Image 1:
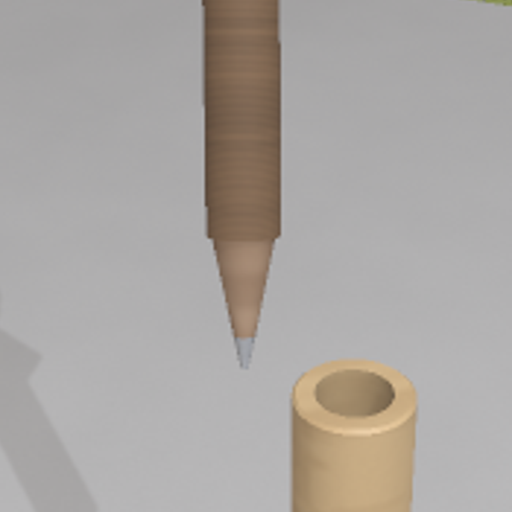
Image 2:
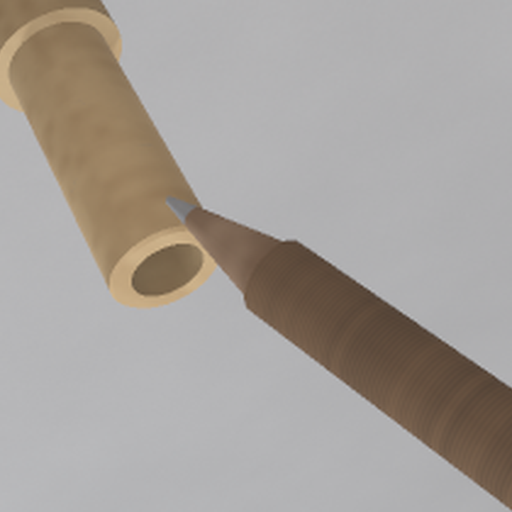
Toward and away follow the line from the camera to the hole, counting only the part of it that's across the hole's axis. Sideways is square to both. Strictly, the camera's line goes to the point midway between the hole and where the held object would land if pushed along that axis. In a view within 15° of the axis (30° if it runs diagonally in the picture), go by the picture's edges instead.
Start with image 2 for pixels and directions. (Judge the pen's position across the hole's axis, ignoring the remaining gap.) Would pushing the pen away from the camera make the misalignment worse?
No
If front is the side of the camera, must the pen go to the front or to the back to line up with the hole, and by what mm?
To the back, 11 mm.
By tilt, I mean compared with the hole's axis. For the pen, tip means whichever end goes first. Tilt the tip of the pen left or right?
Right
